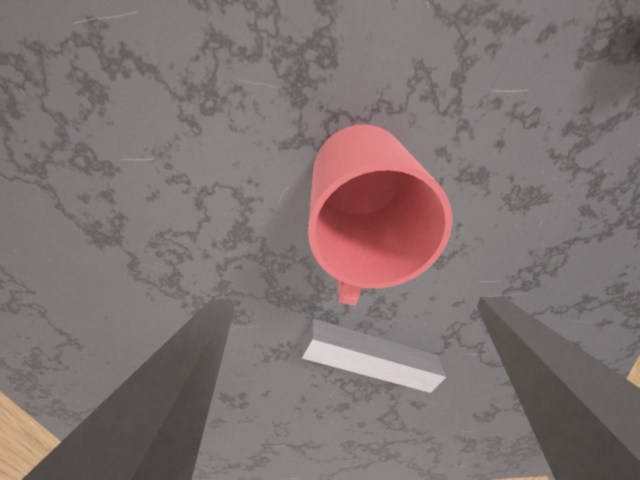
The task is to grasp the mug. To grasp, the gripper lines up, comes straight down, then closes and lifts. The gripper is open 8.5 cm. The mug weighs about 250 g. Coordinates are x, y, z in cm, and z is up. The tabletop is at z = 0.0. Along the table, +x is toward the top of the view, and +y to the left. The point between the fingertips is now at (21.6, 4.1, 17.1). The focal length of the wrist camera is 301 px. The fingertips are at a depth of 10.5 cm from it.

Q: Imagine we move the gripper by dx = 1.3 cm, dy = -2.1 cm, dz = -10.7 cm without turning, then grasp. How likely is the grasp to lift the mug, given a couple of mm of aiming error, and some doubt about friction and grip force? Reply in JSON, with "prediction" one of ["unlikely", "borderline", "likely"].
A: {"prediction": "borderline"}

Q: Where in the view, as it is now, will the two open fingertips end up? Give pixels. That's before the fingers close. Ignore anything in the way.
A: (305, 171) and (441, 168)

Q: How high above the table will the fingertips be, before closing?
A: 6.4 cm

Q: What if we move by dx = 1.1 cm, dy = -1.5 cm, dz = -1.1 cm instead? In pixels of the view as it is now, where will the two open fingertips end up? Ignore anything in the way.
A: (278, 259) and (516, 256)

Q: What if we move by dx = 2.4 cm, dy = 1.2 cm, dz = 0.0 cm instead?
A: (183, 246) and (460, 242)

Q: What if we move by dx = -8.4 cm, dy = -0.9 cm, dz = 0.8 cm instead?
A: (273, 449) and (455, 449)

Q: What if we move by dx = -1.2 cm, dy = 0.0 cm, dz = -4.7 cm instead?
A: (260, 257) and (430, 255)

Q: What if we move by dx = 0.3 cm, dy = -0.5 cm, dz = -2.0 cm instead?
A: (256, 264) and (469, 261)

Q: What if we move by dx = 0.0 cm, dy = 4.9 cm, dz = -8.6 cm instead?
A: (188, 203) and (330, 200)

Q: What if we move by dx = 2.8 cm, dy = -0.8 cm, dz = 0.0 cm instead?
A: (245, 235) and (530, 231)
